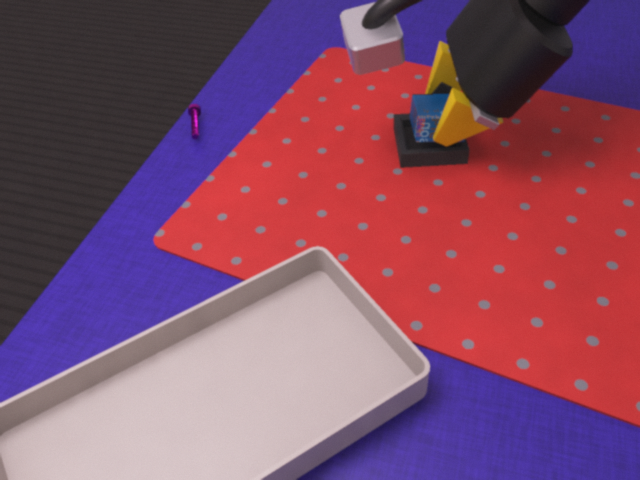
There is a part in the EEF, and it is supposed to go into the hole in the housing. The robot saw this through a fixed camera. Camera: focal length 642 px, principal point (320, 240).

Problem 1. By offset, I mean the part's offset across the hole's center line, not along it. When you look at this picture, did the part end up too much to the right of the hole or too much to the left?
right
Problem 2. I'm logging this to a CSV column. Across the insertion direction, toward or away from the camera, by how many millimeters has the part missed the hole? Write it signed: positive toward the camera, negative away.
5.9
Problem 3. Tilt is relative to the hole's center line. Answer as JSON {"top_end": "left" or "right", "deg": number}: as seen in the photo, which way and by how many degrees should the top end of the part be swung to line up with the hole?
{"top_end": "left", "deg": 2}
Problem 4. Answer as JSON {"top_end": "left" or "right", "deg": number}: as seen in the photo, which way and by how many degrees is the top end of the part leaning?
{"top_end": "right", "deg": 2}
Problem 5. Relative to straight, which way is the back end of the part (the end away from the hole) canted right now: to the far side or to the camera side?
Far side
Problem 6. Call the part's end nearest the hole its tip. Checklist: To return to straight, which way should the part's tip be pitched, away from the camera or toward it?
The tip should be pitched 6° away from the camera.
